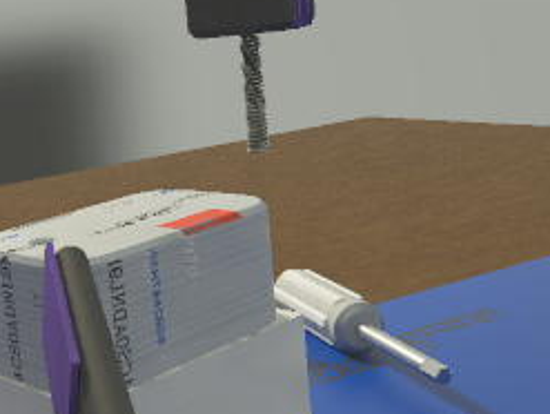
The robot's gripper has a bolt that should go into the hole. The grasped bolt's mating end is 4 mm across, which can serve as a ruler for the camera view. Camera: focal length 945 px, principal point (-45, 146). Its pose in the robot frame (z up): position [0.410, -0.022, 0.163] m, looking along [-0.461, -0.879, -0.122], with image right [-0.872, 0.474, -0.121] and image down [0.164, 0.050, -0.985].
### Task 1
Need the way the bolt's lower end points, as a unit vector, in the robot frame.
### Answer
[0.00, 0.00, -1.00]
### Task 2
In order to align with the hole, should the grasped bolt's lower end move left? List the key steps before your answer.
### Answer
Lower end at (258, 150), hole at (43, 240)
Gap along the axis ≈ 13.5 mm
Pushed straight in, it lands at (264, 223)
Its miss has a component of 222.0 px right
Scale that way ≈ 5.47 px/mm
Offset = 222.0 / 5.47 = 40.6 mm
So: Yes
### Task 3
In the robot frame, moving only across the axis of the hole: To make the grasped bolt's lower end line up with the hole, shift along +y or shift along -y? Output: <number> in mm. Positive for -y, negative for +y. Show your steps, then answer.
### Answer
Move right ≈ -40.6 mm, along [-0.78, 0.63, 0.00]
Move farther from the camera ≈ -0.4 mm, along [-0.63, -0.78, 0.00]
y: -40.6 × 0.63 + -0.4 × -0.78 = -25.3 mm
So: 25.3
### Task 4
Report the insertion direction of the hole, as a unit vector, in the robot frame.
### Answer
[0.00, 0.00, -1.00]
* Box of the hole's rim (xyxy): [32, 237, 54, 243]
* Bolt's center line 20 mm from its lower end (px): (249, 40)
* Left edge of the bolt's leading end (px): (247, 151)
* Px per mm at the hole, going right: 5.2
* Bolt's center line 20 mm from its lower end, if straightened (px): (249, 40)
